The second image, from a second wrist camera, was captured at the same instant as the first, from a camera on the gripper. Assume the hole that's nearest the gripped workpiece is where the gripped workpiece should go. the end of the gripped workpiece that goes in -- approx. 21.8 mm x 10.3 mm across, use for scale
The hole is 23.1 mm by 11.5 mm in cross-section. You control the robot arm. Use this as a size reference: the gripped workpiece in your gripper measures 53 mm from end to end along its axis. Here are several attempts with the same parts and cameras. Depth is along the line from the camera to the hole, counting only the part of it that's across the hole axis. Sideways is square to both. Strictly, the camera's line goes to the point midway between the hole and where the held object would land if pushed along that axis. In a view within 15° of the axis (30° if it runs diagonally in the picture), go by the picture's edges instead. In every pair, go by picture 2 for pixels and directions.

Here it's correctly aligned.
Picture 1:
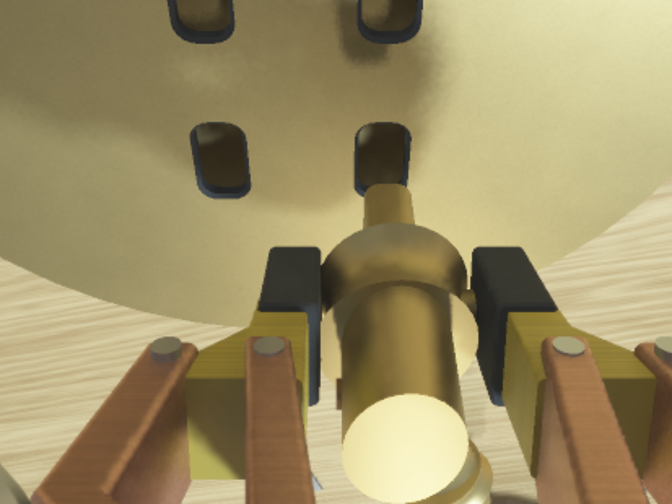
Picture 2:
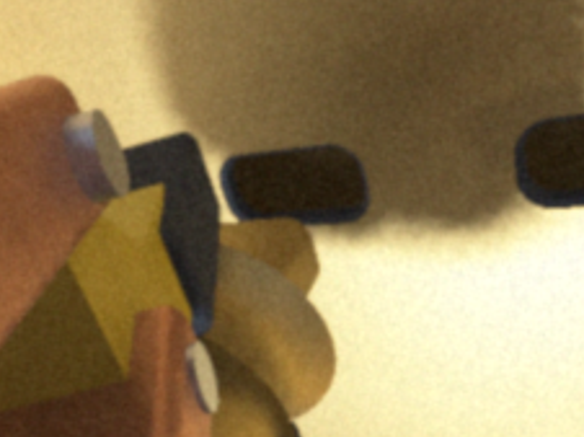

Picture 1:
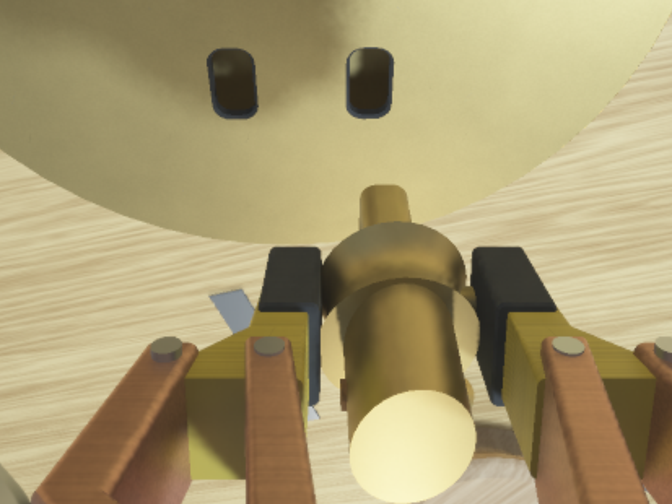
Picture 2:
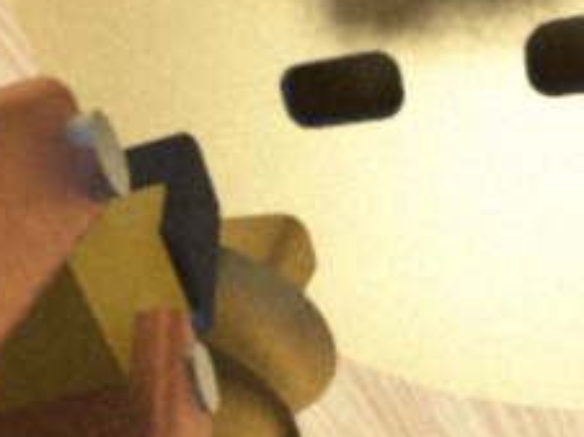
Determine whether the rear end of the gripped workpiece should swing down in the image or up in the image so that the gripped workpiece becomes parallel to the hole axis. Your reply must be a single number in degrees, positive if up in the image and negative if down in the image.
+2
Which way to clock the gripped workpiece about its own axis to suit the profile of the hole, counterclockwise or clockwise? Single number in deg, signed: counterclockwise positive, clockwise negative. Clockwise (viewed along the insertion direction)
0
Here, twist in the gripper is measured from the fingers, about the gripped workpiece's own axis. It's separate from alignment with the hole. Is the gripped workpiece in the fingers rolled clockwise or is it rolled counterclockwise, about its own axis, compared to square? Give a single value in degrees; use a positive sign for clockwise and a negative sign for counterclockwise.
0

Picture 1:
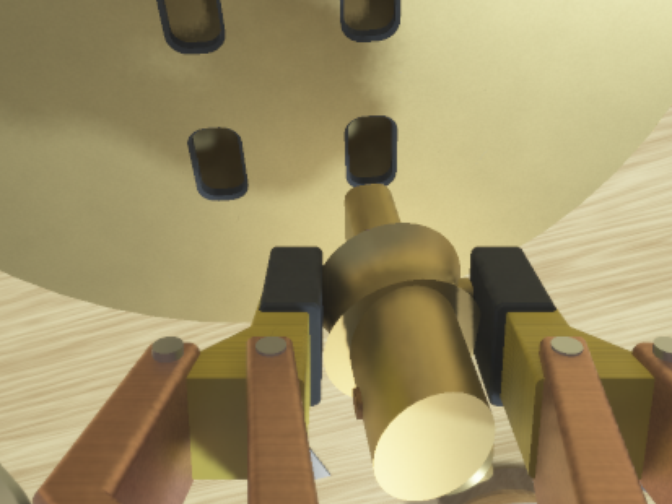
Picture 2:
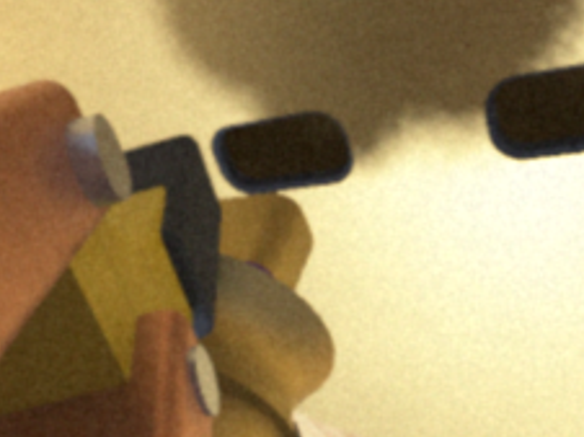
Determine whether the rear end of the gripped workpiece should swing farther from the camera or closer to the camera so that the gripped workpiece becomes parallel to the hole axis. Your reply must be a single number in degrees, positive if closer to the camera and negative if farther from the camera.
+4
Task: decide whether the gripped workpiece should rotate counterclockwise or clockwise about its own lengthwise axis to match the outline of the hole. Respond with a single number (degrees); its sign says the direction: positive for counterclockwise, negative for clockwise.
0
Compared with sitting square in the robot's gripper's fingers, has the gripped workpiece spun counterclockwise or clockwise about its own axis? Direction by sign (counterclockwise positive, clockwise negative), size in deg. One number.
+1

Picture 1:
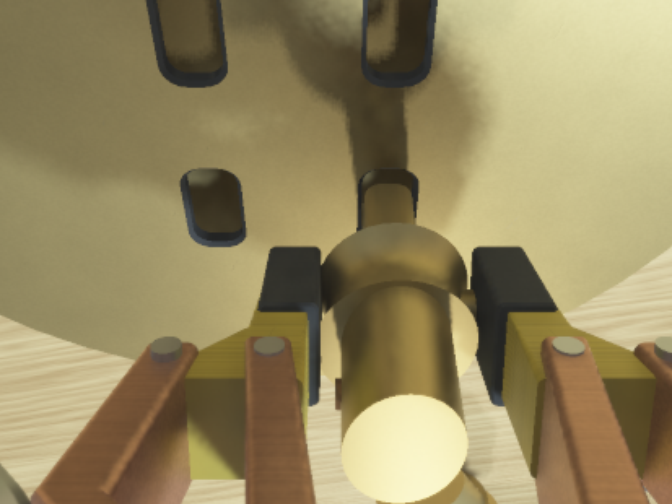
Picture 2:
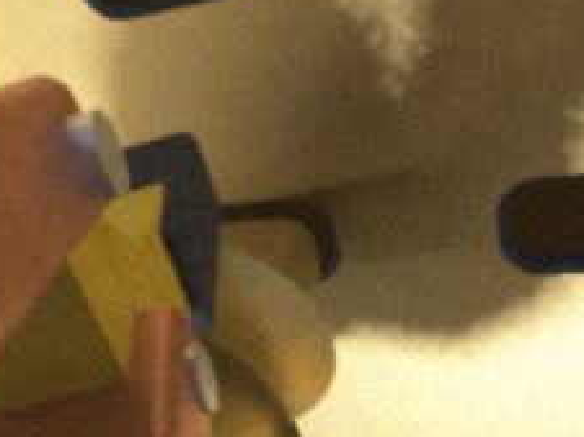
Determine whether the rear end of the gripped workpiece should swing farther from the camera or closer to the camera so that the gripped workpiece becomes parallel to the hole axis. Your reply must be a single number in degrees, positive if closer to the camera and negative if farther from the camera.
0
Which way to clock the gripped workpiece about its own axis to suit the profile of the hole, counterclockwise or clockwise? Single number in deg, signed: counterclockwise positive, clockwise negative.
0
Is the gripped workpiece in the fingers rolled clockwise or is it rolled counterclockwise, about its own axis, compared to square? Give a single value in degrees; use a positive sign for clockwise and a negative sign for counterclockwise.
0

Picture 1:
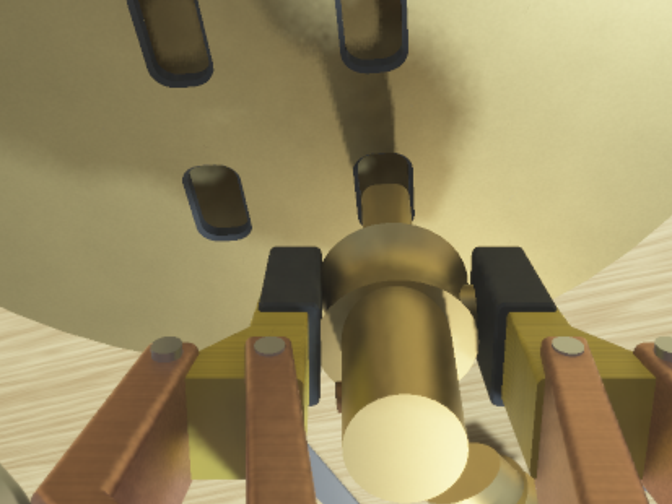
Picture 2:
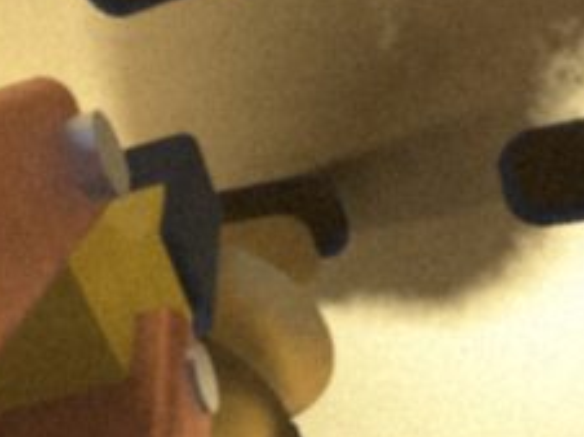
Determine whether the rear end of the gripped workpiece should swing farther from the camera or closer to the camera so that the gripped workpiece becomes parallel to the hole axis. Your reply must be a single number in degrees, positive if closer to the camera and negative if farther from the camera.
0
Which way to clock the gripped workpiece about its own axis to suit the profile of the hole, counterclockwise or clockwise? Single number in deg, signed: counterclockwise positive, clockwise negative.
0
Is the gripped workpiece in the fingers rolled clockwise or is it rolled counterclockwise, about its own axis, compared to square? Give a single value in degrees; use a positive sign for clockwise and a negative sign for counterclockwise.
-5

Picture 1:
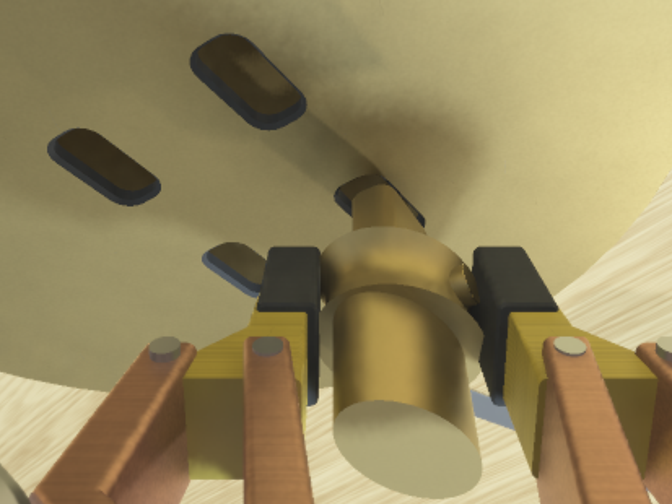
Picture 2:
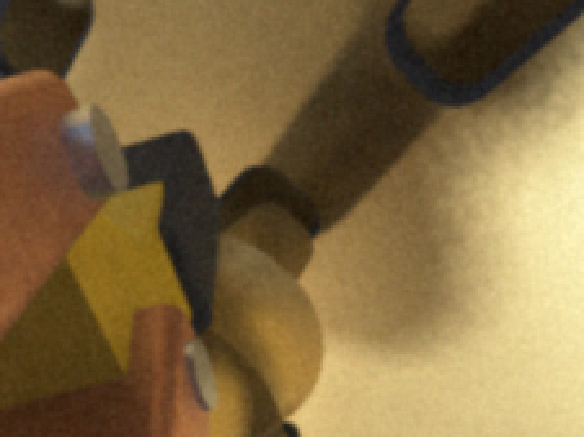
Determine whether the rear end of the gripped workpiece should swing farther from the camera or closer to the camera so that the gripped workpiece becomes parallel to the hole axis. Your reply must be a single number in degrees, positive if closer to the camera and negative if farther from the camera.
-5
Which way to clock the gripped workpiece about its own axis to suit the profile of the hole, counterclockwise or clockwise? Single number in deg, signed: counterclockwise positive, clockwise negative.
+4
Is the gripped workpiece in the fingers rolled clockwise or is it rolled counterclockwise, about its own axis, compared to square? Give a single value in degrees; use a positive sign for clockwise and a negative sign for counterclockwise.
-31
